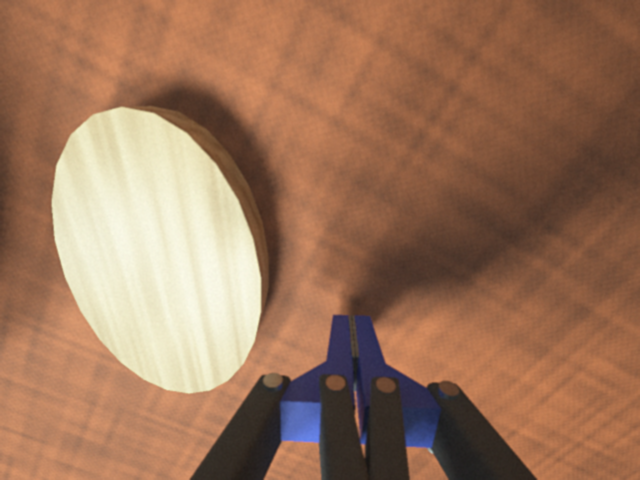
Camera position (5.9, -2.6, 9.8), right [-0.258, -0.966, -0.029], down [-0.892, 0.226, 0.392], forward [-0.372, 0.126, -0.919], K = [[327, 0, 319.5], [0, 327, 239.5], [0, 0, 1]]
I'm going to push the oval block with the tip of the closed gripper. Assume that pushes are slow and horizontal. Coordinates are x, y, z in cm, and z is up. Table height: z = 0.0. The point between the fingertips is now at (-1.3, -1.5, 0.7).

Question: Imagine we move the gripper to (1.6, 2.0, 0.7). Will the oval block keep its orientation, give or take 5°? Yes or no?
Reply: Yes
